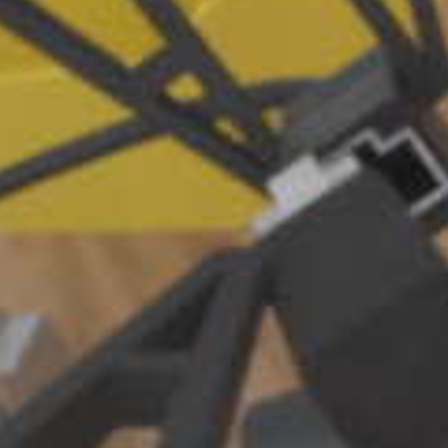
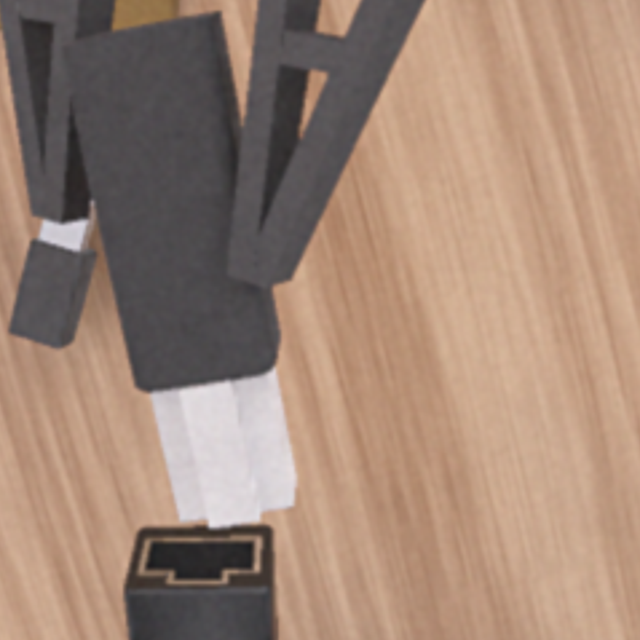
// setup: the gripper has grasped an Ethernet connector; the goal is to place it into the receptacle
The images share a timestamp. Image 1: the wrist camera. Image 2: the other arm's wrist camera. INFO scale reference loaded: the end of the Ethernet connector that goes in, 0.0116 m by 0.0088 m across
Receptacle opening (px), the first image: [379, 192]
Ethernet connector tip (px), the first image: [318, 213]
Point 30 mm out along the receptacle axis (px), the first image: [396, 298]
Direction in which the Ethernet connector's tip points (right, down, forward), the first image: [-0.27, -0.10, 0.96]
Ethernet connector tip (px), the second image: [239, 501]
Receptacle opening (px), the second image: [200, 555]
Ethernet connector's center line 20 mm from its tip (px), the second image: [200, 317]
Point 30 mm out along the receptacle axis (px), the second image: [184, 290]
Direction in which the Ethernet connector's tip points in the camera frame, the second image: [0.16, 0.91, 0.39]
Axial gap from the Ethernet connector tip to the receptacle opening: 9 mm
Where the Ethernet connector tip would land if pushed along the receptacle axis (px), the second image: [243, 574]
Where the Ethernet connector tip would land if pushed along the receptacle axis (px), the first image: [317, 186]
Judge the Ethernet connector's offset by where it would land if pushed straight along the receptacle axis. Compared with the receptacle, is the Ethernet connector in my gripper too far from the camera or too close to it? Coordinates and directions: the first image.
It's too close to the camera.
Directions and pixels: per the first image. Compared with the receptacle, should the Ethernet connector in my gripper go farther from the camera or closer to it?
It should go farther from the camera.
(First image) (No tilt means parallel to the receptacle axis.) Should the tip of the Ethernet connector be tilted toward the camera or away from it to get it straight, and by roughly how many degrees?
Toward the camera, 4°
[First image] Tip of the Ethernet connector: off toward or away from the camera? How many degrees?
Away, 4°
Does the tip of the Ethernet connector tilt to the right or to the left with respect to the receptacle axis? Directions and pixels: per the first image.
Left
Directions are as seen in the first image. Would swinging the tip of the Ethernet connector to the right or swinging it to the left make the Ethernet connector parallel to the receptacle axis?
Right
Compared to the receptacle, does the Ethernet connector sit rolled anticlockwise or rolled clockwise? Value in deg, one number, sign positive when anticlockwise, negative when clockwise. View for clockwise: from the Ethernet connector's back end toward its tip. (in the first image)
-2
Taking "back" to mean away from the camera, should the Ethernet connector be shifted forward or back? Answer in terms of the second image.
back
